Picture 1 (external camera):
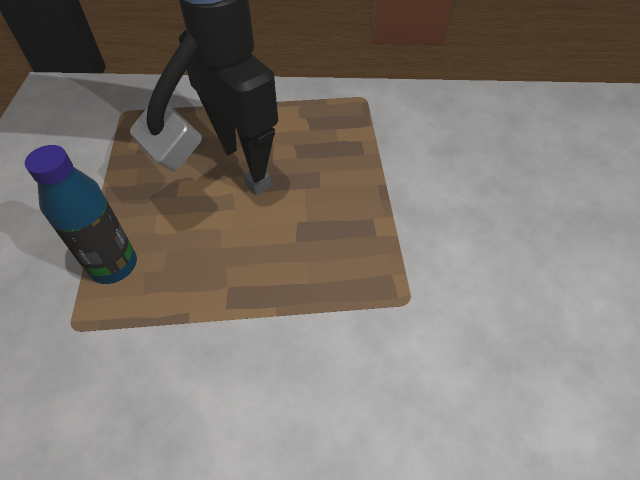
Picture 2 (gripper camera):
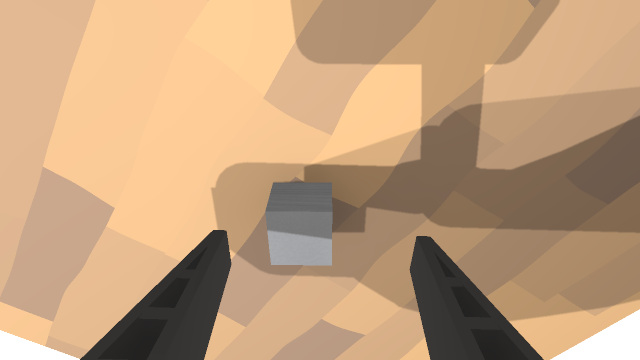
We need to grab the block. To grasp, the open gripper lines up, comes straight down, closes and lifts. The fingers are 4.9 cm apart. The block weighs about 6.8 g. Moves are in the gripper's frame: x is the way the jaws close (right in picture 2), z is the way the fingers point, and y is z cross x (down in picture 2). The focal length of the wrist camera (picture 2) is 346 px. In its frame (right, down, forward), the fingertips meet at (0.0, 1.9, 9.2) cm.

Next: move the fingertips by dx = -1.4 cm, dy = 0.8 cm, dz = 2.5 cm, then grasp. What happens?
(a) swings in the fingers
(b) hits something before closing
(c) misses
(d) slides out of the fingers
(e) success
e

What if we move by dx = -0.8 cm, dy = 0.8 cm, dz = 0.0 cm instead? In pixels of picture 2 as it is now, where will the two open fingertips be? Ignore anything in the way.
(204, 270) and (380, 275)

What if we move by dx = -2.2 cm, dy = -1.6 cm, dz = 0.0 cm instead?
(133, 196) and (333, 201)
